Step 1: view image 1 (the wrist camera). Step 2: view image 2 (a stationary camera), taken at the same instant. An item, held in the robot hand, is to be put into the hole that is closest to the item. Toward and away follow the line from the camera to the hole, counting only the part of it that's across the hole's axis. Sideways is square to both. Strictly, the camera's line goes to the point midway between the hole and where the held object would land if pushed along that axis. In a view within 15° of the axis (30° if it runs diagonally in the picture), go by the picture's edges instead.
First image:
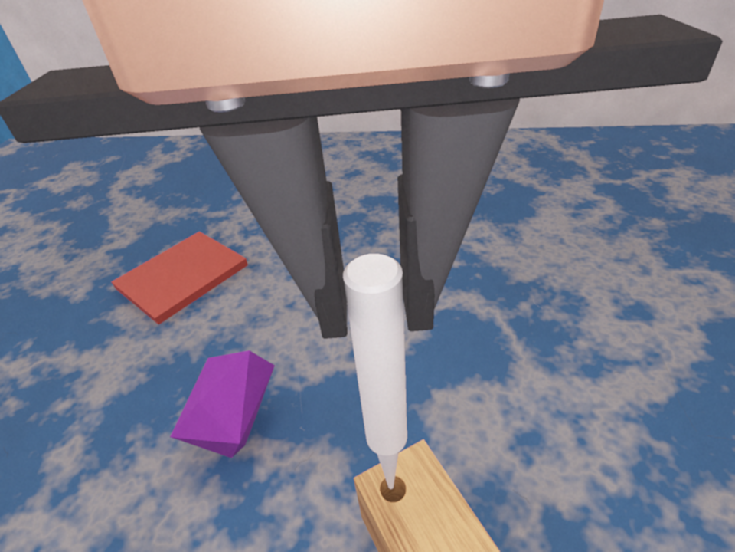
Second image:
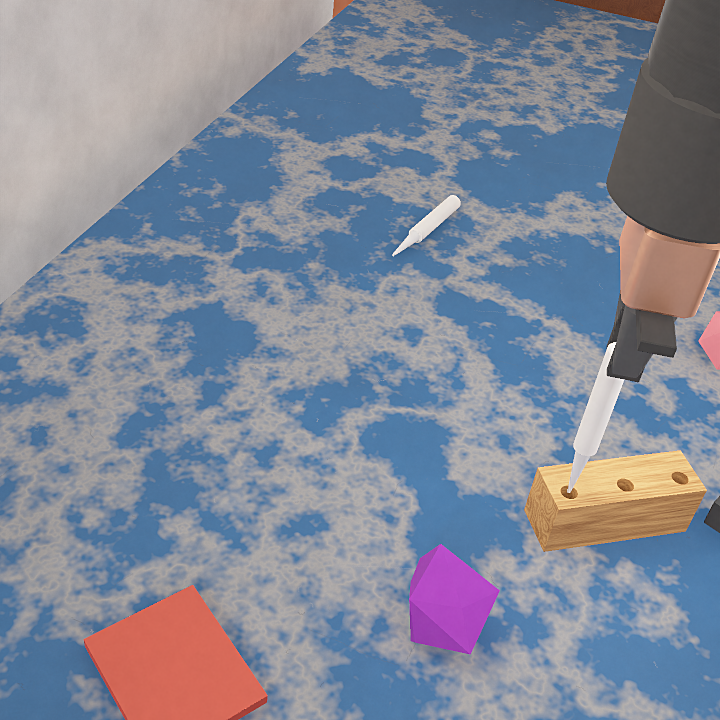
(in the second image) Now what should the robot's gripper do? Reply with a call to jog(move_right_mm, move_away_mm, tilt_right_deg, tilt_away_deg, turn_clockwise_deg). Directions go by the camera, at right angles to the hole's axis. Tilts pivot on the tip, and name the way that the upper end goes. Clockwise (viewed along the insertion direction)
jog(0.2, 0.8, 0, 0, 0)
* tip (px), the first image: [390, 486]
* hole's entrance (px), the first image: [393, 488]
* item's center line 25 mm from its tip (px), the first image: [388, 453]
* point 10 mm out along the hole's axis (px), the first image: [392, 476]
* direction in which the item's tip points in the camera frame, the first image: [0.07, 0.75, 0.65]
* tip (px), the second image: [568, 491]
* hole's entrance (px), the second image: [569, 492]
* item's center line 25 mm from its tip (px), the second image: [579, 461]
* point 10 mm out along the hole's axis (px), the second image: [573, 480]
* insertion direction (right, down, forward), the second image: [-0.09, 0.75, 0.65]
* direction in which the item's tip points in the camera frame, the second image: [-0.09, 0.75, 0.65]
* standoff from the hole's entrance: 1.2 mm
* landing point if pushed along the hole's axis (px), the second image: [568, 493]
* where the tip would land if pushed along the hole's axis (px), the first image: [391, 487]
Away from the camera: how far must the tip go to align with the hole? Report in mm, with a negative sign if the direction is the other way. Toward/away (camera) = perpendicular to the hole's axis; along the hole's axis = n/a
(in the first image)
-0.4
